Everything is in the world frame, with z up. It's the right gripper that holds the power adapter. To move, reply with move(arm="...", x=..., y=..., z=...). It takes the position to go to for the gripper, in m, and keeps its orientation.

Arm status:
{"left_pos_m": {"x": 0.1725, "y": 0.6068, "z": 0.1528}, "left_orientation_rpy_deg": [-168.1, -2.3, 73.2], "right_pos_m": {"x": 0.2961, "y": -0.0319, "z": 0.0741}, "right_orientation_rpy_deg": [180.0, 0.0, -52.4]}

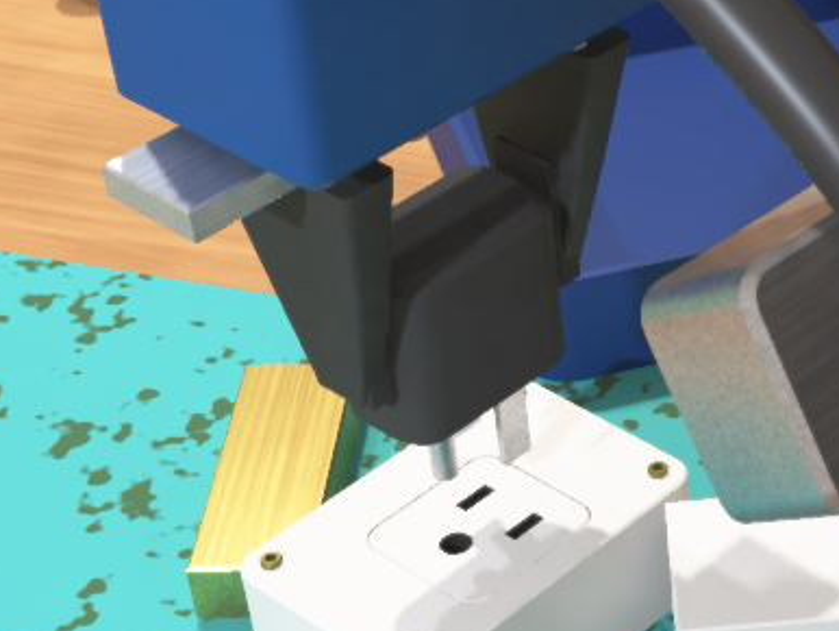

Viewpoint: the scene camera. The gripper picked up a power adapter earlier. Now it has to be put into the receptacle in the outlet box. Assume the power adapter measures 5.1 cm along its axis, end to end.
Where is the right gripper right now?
{"x": 0.2961, "y": -0.0319, "z": 0.0741}
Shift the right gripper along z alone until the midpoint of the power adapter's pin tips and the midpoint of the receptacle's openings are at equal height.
move(arm="right", x=0.2961, y=-0.0319, z=0.0578)
